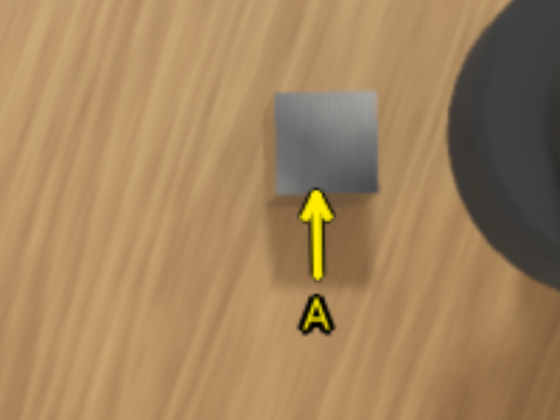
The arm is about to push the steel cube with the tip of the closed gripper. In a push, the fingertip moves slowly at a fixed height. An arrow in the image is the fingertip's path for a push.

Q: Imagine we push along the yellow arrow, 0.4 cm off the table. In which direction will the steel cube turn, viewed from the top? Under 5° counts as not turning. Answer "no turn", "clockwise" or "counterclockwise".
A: no turn
